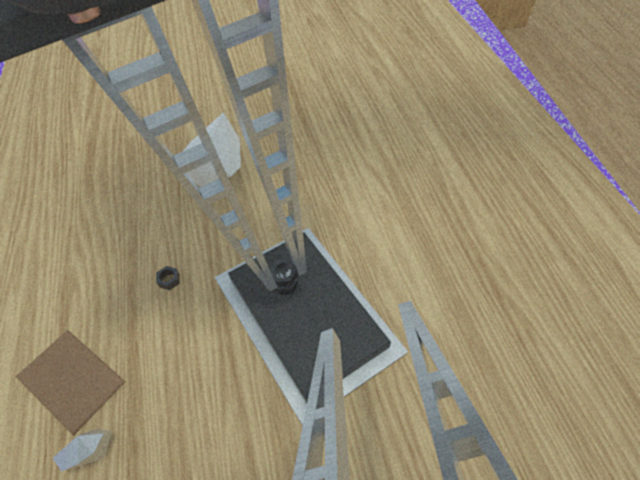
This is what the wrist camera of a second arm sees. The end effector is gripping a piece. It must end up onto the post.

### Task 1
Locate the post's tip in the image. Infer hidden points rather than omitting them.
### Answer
(282, 267)
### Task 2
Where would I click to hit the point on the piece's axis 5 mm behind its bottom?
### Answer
(283, 270)
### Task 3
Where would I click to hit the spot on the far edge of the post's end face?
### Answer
(281, 261)
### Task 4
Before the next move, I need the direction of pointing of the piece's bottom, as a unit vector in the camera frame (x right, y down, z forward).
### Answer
[0.10, 0.53, 0.84]
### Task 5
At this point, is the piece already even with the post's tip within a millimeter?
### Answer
yes
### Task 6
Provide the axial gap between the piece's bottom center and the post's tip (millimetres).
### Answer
1 mm
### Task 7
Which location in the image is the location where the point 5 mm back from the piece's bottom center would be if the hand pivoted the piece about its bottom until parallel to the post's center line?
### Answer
(284, 269)
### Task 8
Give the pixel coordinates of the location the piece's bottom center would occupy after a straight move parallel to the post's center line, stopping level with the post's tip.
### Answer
(285, 276)
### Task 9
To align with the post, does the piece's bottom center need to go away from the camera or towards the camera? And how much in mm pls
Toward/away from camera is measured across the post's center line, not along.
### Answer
away, 5 mm
